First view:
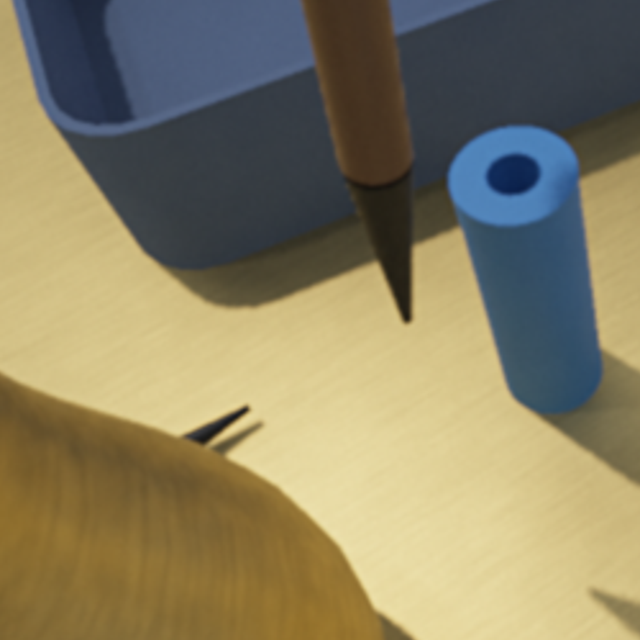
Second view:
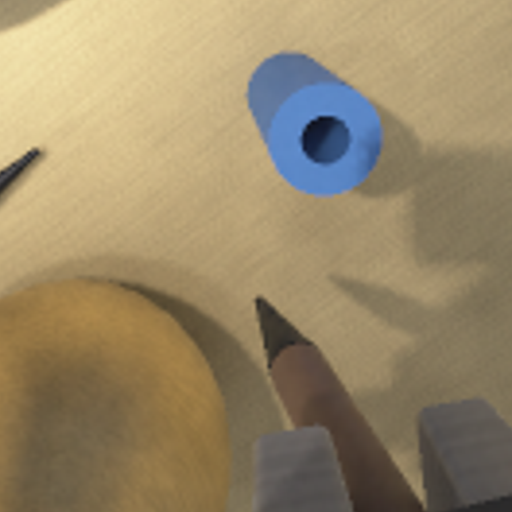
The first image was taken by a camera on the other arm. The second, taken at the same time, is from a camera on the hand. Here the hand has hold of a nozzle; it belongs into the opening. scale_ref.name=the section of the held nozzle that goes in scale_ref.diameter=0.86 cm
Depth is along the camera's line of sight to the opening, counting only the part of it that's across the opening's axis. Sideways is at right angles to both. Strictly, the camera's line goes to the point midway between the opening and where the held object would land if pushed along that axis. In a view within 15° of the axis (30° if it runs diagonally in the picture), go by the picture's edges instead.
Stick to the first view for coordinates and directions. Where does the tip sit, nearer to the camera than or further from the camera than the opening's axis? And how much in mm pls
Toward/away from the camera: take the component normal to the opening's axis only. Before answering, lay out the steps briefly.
The first view: tip at (407, 319), opening at (513, 174)
The second view: tip at (259, 300), opening at (325, 140)
Let g be the gap along the axis, d the offset away from the first view's camera, and s the offset to the right in the first view
s ≈ -21.3 mm
In the first view it looks -17.2 mm out along the axis: 0.68 g + 0.73 d + 0.07 s = -17.2
In the second view it looks 15.4 mm out along the axis: 0.24 g - 0.92 d + 0.32 s = 15.4
Solving: g = 2.2 mm, d = -23.6 mm
=> Nearer, 23.6 mm
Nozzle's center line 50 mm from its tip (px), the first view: (352, 36)
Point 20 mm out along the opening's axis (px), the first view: (493, 78)
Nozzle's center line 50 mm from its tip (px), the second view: (329, 424)
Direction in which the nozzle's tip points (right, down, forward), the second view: [-0.19, -0.21, 0.96]
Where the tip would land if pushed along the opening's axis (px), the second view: (258, 296)
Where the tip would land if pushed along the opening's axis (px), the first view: (410, 328)
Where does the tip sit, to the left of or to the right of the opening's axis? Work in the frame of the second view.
Left
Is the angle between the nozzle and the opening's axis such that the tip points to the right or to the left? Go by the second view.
Left
